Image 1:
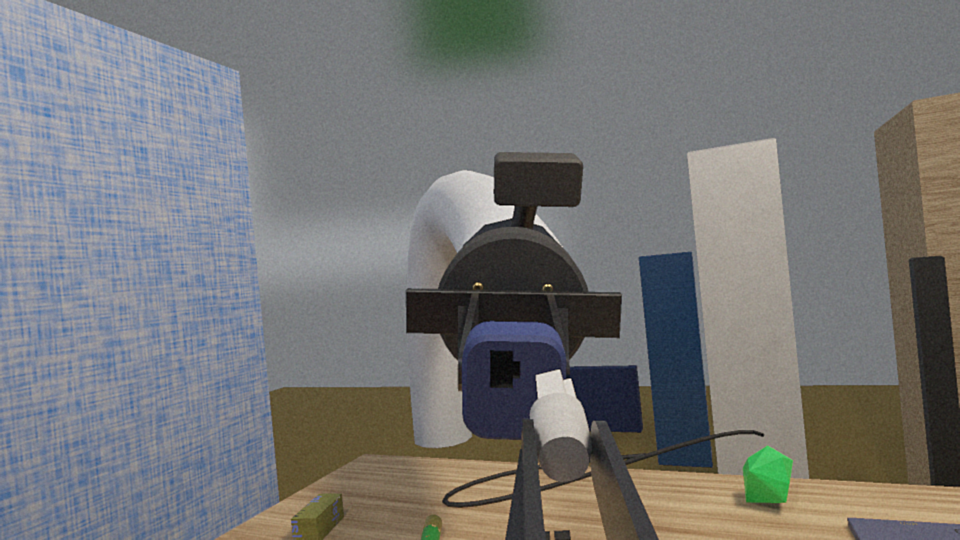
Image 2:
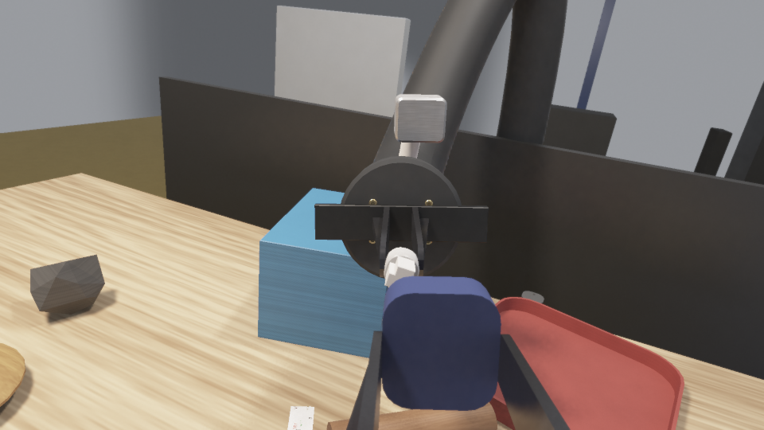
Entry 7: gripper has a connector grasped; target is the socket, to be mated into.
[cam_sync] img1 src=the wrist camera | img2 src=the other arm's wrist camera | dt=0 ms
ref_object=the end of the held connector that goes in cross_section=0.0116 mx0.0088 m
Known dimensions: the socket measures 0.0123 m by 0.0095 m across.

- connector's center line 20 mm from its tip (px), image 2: x=401, y=268

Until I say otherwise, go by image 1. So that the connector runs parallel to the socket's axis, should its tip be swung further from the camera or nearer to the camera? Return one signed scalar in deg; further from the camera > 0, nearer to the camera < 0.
2

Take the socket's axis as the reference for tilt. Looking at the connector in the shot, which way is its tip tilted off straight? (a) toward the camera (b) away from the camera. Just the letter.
a
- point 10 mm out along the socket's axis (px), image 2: x=445, y=296
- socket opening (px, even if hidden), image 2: x=448, y=308
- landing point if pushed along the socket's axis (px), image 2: x=402, y=304
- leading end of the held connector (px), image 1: x=553, y=391
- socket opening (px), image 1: x=501, y=369

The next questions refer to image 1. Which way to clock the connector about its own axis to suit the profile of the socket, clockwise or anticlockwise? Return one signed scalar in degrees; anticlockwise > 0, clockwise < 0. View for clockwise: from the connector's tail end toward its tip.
-17

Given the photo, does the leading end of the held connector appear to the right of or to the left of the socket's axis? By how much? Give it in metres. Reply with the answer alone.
right, 0.0146 m

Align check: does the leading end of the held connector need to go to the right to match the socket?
no
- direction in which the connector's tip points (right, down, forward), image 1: [0.06, -0.22, 0.97]
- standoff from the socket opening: 0.0188 m
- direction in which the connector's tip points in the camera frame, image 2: [-0.04, 0.14, -0.99]
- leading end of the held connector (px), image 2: x=401, y=283
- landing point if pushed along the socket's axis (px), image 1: x=548, y=367
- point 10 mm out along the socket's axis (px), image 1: x=501, y=381

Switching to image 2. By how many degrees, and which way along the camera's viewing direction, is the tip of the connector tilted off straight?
2° toward the camera
